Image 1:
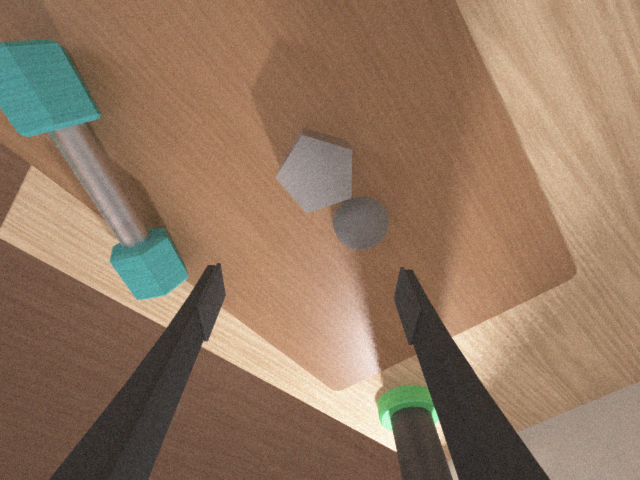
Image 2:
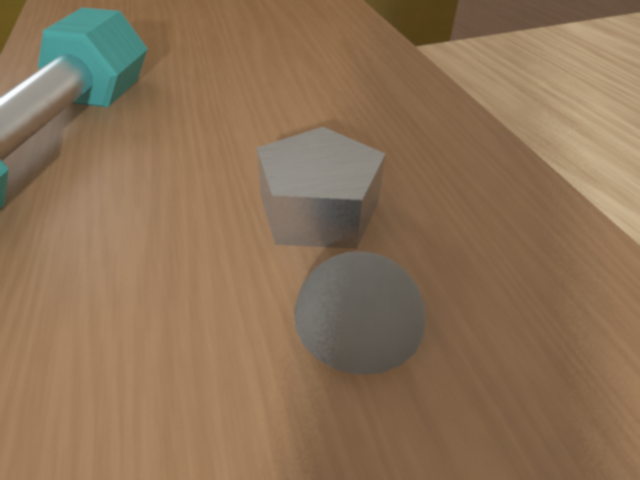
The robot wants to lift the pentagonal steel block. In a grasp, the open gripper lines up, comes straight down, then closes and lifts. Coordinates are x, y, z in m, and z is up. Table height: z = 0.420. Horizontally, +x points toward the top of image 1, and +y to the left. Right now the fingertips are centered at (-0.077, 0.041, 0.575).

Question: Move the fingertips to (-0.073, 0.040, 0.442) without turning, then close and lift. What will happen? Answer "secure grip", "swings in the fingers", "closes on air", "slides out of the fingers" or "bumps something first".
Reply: secure grip
